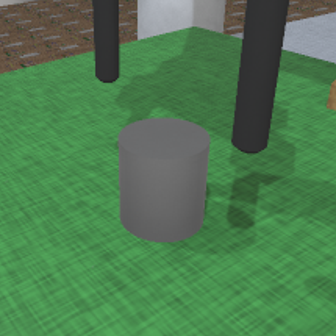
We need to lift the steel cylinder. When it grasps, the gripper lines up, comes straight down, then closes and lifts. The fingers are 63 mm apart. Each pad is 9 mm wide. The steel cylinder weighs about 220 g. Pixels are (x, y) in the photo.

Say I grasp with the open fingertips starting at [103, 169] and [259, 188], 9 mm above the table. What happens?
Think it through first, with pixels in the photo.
Way in: clear.
The fingers overlap it by 26 mm from their tips.
They meet a corner or a slope.
That's too steep for friction to hold.
Answer: It slips out as the fingers close.
